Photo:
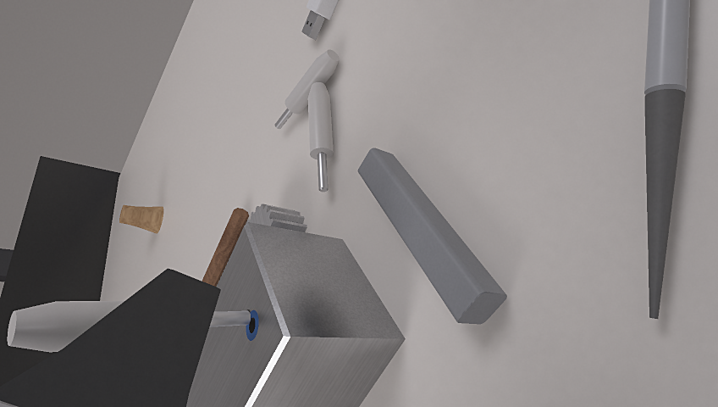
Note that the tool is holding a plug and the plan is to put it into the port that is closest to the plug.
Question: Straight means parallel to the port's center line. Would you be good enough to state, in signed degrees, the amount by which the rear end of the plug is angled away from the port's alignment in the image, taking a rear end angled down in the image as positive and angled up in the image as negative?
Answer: +4°
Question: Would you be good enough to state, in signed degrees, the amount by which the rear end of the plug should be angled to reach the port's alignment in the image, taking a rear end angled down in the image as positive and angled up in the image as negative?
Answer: -4°
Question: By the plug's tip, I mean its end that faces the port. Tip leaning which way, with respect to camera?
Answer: Away from the camera.
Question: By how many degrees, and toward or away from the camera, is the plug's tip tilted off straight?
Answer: 10 degrees, away from the camera.
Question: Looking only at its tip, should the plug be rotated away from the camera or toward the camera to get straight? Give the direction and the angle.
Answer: Toward the camera, 10°
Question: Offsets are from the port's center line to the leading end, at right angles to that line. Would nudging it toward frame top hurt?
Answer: Yes
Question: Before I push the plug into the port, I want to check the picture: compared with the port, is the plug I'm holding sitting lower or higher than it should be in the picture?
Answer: higher
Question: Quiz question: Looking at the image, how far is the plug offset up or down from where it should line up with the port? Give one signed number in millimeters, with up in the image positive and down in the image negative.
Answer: +2 mm
